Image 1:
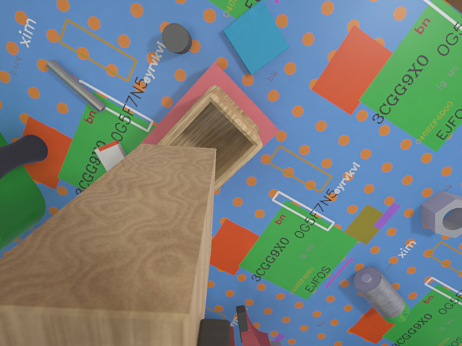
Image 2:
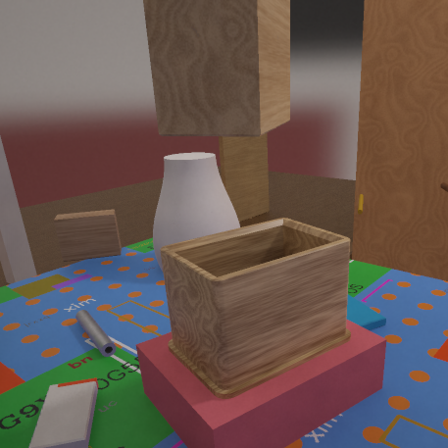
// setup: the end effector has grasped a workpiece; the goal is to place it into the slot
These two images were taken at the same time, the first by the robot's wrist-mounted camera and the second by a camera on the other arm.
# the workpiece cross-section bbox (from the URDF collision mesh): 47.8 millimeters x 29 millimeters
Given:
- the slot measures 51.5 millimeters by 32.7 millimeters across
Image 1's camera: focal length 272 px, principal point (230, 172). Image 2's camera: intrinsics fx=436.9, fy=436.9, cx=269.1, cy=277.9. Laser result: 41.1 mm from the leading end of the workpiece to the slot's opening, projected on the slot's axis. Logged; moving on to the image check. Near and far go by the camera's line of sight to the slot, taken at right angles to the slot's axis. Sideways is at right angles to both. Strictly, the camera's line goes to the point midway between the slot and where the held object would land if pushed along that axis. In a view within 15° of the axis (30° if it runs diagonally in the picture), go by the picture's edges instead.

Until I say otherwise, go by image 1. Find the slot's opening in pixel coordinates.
(199, 157)
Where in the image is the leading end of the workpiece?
(179, 200)
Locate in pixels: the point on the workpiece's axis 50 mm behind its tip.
(144, 289)
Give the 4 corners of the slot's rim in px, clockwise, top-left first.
(210, 102), (253, 145), (190, 205), (147, 168)
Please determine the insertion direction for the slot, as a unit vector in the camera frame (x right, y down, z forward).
[0.00, -0.34, 0.94]
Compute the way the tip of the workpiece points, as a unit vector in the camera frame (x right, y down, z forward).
[-0.01, -0.35, 0.94]
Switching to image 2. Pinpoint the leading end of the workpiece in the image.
(233, 128)
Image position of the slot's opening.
(256, 242)
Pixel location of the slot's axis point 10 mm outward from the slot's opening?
(254, 216)
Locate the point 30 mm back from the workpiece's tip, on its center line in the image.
(227, 19)
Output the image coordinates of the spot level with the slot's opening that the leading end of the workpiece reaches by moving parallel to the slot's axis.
(240, 249)
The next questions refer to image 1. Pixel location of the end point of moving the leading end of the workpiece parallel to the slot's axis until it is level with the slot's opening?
(192, 169)
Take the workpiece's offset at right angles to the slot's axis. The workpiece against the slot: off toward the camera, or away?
away
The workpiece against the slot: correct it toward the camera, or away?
toward the camera
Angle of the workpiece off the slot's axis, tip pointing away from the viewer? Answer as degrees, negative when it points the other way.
0
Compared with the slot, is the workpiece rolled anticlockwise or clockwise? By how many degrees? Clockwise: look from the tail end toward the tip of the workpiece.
anticlockwise, 41 degrees
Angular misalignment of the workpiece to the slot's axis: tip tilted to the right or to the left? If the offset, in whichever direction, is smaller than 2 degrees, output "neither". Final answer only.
neither
